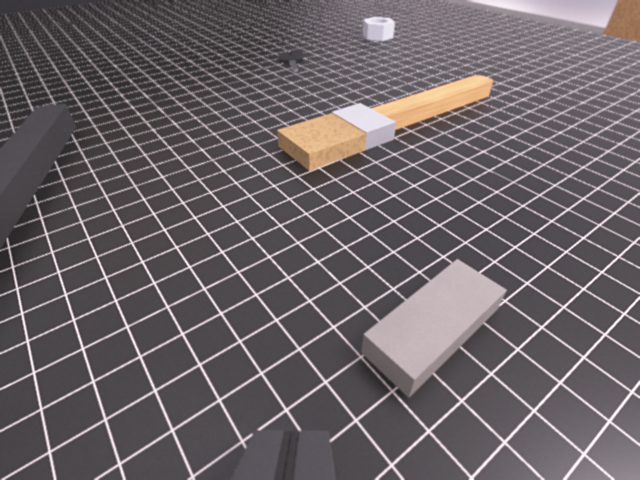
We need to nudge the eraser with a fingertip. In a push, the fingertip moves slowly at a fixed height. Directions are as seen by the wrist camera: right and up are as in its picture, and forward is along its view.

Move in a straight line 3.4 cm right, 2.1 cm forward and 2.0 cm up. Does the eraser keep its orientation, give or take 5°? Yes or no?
Yes

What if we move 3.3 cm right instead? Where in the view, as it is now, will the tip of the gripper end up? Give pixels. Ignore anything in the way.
(401, 449)
